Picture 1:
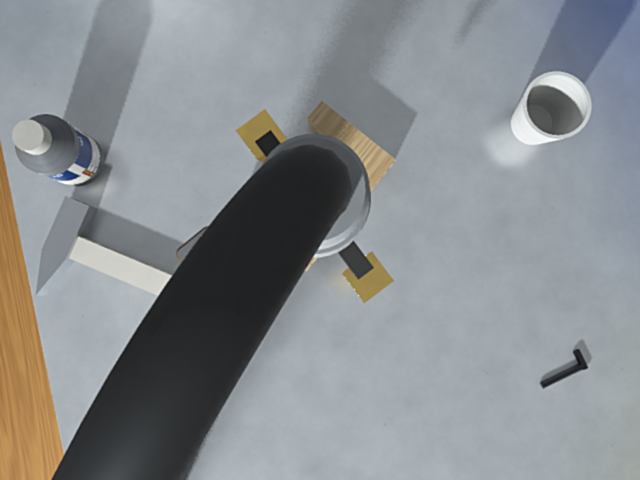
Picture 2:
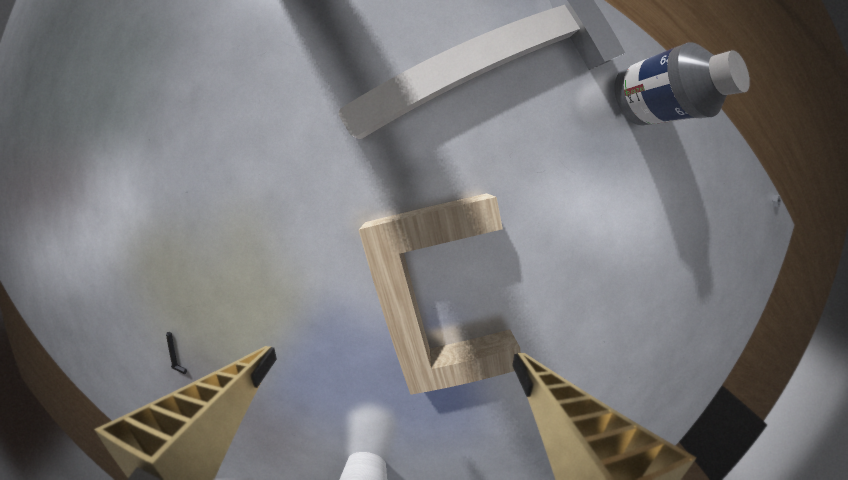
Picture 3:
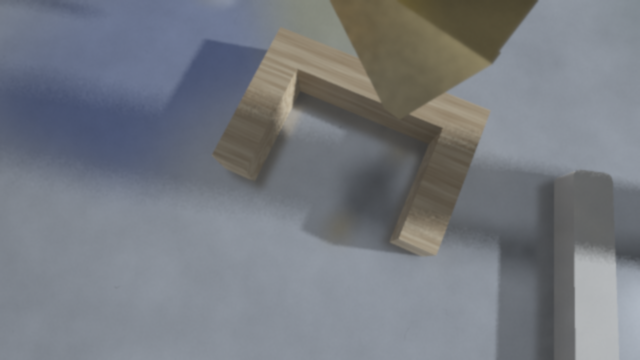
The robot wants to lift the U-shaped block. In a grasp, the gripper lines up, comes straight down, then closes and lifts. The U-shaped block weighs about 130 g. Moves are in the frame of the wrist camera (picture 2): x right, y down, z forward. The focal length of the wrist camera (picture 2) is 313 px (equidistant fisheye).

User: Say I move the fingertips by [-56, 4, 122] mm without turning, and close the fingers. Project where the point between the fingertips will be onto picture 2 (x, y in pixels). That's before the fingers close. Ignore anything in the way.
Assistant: [338, 306]

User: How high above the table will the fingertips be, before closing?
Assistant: 14 mm

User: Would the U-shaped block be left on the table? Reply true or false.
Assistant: true

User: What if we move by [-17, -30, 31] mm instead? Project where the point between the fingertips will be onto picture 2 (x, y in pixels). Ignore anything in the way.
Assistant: [363, 279]

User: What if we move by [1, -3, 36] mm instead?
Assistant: [400, 329]

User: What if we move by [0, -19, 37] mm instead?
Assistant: [398, 301]

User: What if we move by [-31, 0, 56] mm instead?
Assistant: [348, 324]

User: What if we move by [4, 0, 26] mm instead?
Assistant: [405, 342]

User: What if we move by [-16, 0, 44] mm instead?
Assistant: [370, 330]

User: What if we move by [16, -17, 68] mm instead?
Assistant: [428, 294]

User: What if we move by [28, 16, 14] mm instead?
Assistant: [455, 381]
